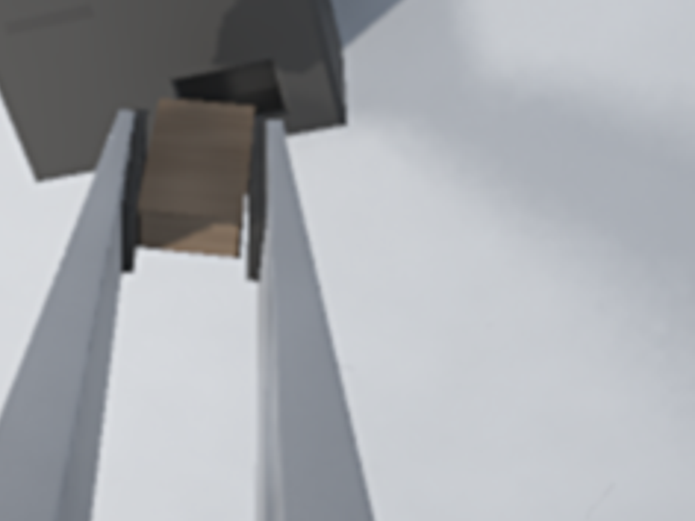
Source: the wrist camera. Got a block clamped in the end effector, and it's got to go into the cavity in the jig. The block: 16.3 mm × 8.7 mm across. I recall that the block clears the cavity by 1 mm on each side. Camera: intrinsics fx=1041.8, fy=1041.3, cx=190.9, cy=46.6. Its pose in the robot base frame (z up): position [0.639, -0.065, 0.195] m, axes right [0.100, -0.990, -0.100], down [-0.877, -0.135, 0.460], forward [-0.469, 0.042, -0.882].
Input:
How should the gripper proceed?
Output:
Tilt the block's tail end 9° toward the camera, pivoting on its tip. Roll it 19° counterclockwise, as seen from its tail end. Move the block 4 mm right. Then guide it straight in.
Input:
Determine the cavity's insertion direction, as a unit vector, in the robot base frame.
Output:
[0.00, 0.00, -1.00]
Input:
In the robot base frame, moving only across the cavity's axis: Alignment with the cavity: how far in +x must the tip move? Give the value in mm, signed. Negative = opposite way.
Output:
0
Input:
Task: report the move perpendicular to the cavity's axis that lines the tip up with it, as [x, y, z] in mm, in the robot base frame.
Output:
[-0.1, -3.7, 0.0]
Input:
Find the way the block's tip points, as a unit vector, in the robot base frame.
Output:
[0.16, 0.01, -0.99]
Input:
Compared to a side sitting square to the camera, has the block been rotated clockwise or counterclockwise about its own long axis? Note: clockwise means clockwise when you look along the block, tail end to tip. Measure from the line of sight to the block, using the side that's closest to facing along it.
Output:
Counterclockwise
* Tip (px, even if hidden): (206, 118)
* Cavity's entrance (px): (230, 96)
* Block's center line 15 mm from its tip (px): (197, 178)
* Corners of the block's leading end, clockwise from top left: (164, 99), (249, 107), (246, 138), (163, 130)
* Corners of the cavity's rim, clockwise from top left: (173, 80), (272, 61), (286, 111), (190, 129)
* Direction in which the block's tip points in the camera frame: [0.10, -0.59, 0.80]
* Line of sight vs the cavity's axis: 30°
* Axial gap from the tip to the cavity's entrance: 9 mm
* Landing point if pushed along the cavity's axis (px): (210, 93)
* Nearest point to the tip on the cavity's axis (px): (226, 122)
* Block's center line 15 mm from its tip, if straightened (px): (197, 167)
